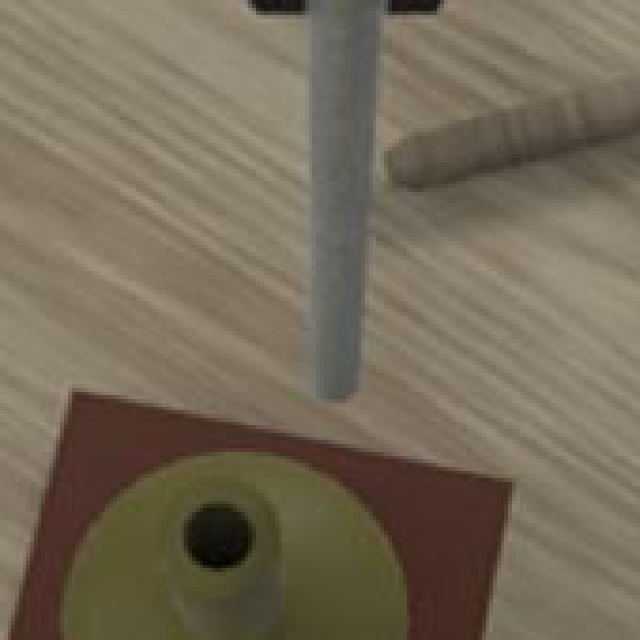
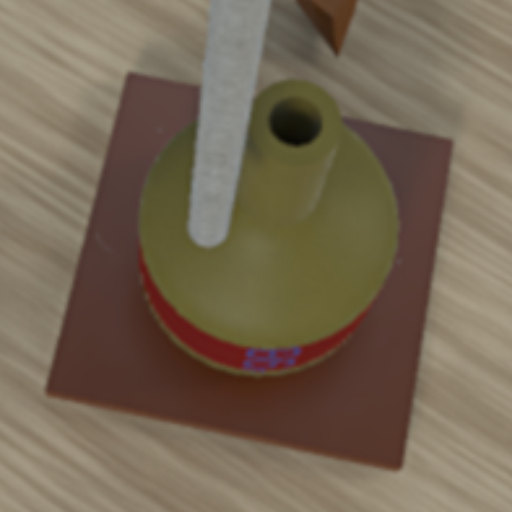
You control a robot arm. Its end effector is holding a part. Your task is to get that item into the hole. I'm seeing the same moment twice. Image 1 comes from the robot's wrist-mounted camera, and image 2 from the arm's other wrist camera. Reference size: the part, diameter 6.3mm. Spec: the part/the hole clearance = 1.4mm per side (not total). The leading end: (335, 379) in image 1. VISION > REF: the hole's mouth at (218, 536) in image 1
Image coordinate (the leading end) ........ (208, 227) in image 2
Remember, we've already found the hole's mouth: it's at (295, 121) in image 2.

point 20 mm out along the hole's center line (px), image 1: (209, 493)
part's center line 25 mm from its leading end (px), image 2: (216, 169)
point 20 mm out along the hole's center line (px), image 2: (309, 68)
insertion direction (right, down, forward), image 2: [-0.05, 0.34, 0.94]
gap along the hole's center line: 3 mm
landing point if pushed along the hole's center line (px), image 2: (207, 233)
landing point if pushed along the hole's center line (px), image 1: (335, 387)
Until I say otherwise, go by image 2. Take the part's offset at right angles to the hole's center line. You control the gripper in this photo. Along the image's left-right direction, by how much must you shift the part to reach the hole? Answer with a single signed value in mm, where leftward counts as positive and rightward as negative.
-10 mm
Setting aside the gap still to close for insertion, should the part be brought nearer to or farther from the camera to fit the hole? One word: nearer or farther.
farther
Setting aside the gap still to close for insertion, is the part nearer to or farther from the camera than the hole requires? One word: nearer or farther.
nearer
